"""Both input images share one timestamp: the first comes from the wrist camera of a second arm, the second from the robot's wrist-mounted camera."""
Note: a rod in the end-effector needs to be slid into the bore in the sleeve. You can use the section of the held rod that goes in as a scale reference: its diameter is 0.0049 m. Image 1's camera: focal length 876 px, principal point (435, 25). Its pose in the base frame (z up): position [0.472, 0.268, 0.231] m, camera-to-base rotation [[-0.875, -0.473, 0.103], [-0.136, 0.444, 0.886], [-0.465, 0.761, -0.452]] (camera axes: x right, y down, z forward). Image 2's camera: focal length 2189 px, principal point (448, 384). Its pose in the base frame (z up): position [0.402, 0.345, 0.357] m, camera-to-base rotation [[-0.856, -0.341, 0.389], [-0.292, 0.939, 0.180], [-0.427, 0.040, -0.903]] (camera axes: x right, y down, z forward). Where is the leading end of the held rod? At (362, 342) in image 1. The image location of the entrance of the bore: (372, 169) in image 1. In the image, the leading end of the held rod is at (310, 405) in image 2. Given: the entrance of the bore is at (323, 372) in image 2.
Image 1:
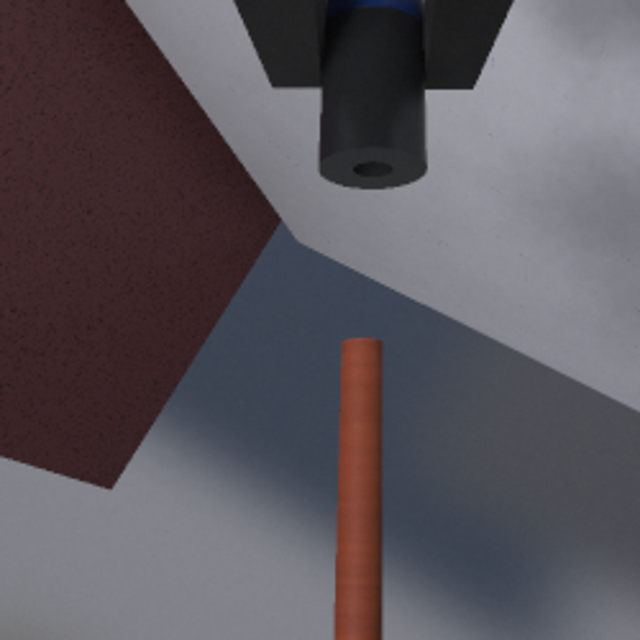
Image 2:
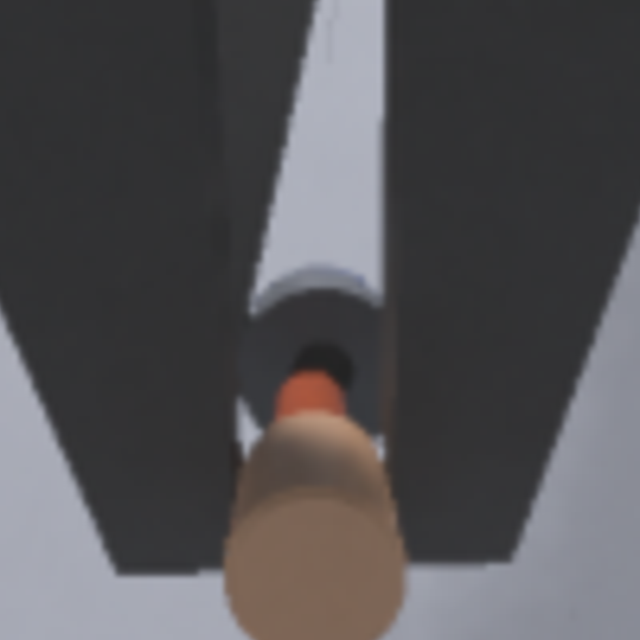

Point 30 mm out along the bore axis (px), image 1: (370, 416)
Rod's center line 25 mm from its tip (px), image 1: (358, 593)
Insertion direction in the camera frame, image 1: [-0.03, -0.85, 0.52]
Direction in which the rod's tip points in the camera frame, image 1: [-0.03, -0.85, 0.52]
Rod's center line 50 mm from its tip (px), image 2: (314, 528)
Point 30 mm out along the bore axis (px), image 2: (326, 420)
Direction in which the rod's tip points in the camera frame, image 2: [-0.07, -0.12, 0.99]
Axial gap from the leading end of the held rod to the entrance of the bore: 21.8 mm
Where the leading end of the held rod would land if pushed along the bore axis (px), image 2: (309, 372)
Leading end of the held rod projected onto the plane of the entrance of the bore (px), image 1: (364, 170)
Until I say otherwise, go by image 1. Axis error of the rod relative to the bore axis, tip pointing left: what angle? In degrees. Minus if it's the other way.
0.0
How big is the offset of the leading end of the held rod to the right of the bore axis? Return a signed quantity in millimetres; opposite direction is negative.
-1.1
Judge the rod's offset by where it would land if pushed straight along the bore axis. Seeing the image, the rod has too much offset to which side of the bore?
The left
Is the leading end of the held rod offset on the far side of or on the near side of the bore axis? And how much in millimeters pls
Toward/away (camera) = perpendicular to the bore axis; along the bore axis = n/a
Far side, 0.2 mm
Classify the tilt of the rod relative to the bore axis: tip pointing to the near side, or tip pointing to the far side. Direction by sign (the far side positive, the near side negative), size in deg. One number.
0.0
